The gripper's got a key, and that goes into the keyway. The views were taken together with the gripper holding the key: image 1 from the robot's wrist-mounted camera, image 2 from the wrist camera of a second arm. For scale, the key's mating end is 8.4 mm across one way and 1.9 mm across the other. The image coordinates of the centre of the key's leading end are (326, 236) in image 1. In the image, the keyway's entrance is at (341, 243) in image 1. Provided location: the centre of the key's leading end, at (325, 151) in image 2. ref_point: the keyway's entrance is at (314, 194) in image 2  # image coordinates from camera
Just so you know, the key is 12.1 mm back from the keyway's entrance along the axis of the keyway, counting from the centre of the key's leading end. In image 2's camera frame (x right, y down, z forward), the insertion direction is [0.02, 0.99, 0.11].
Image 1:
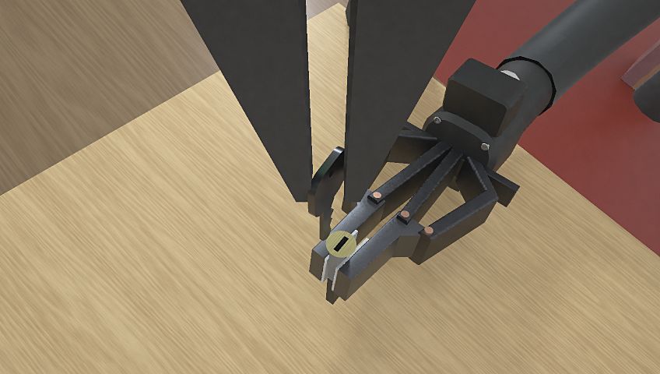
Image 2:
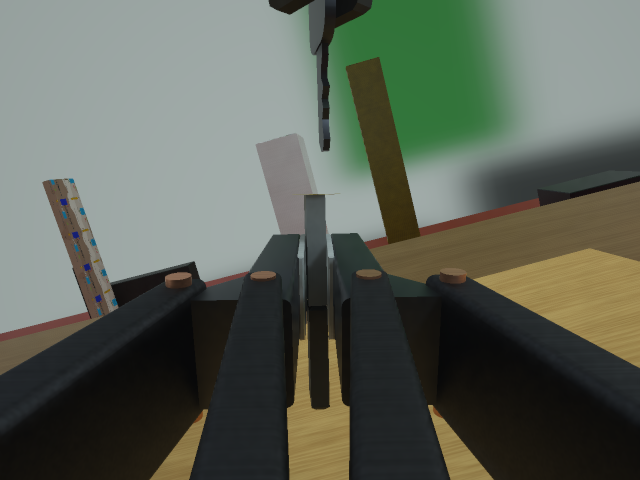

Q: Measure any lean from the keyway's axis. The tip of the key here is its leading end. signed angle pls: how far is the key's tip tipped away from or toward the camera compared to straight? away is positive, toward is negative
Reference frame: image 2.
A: -2°
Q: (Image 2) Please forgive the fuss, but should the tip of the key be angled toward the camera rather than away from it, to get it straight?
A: No
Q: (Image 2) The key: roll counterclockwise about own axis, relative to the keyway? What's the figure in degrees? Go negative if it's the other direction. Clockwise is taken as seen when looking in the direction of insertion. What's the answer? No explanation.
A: 6
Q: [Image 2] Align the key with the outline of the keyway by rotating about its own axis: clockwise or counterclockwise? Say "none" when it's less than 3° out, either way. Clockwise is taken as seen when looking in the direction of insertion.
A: Clockwise
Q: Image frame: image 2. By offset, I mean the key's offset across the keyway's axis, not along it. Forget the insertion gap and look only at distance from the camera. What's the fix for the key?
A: Move it toward the camera.
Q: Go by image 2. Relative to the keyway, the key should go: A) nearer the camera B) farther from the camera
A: A
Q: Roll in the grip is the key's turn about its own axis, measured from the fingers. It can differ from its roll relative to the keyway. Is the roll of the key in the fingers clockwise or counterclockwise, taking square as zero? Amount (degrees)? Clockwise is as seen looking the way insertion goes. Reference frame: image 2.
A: Clockwise, 31°
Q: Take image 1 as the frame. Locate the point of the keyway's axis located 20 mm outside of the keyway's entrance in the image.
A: (343, 220)
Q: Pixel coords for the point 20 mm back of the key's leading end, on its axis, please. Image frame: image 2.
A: (323, 79)
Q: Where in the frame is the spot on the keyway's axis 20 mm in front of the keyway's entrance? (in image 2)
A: (312, 119)
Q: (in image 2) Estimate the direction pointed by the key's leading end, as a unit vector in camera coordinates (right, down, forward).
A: [0.03, 1.00, 0.08]
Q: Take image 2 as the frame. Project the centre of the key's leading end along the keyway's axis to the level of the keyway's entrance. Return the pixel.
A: (326, 194)
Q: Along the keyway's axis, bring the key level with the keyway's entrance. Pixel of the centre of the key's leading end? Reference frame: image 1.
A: (325, 249)
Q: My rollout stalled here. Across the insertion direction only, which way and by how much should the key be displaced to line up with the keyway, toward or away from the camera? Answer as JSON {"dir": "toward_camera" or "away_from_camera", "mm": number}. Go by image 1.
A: {"dir": "away_from_camera", "mm": 4}
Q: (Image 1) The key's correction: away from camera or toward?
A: Away from the camera.
